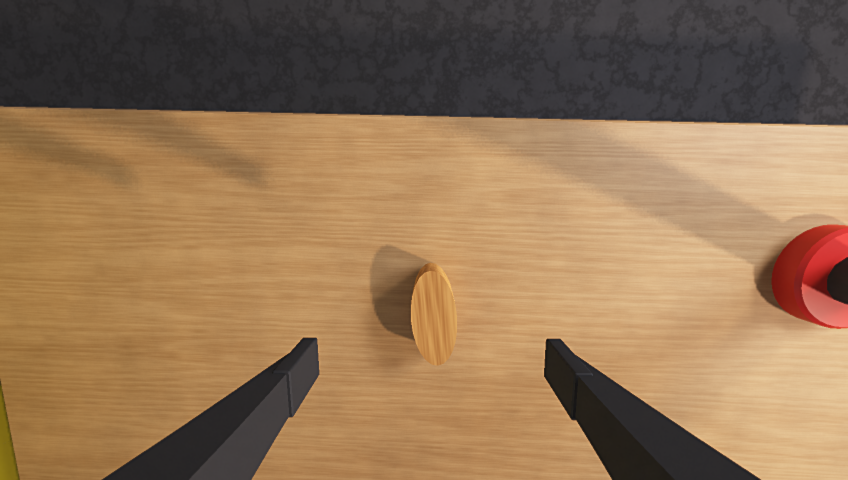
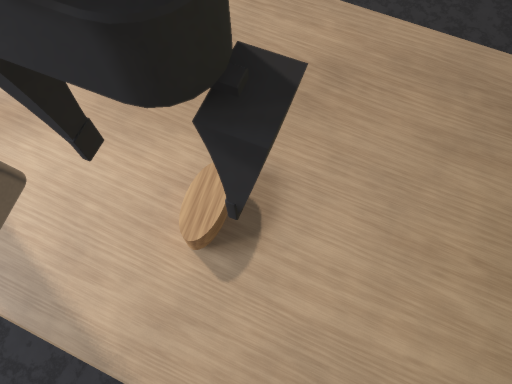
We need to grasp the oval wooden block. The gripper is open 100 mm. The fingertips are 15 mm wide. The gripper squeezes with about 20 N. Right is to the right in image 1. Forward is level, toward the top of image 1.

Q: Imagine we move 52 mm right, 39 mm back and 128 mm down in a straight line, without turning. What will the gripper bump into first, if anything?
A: The oval wooden block
